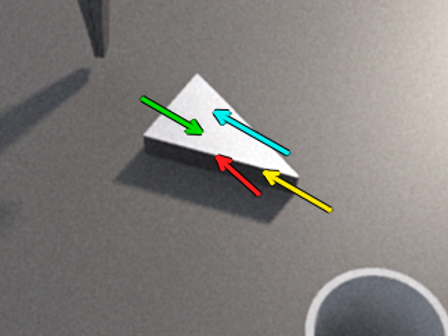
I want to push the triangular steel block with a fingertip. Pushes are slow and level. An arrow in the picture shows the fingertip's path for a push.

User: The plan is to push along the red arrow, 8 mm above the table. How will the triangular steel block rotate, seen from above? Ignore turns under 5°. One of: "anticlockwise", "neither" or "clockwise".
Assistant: anticlockwise
